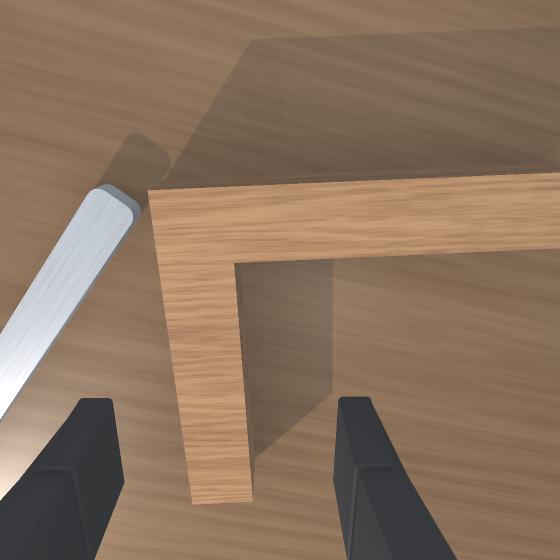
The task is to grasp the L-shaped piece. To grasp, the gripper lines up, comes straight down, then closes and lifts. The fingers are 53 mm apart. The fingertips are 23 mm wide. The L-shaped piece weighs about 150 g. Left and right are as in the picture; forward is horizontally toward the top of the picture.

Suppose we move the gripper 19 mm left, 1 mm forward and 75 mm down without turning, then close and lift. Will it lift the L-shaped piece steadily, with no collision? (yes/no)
no

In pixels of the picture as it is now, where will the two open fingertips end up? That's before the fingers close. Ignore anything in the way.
[130, 310] and [263, 310]

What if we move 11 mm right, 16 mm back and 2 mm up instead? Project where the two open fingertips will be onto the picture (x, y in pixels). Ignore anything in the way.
[168, 499] and [376, 497]

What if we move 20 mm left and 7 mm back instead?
[43, 466] and [255, 464]

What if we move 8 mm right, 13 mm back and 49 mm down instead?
[188, 375] and [336, 374]

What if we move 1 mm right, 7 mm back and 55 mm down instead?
[171, 353] and [316, 352]

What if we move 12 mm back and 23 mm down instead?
[148, 419] and [323, 418]

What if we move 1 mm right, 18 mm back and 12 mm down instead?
[145, 463] and [331, 461]
